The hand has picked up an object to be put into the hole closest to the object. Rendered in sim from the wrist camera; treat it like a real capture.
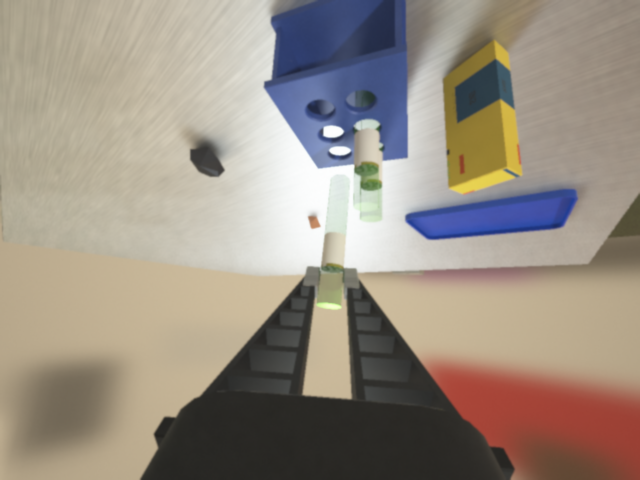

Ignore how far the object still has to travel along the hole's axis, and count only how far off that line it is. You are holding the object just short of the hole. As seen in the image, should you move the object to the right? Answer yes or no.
No
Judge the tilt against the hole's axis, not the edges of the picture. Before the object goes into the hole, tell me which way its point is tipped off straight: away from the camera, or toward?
Away
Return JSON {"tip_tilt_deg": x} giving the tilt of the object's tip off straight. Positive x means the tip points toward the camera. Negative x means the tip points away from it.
{"tip_tilt_deg": -10}
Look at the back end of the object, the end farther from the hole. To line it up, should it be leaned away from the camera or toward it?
Away
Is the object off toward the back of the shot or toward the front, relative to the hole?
Toward the back
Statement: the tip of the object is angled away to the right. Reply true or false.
true
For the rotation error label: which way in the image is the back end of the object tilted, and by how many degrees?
Left, 3°
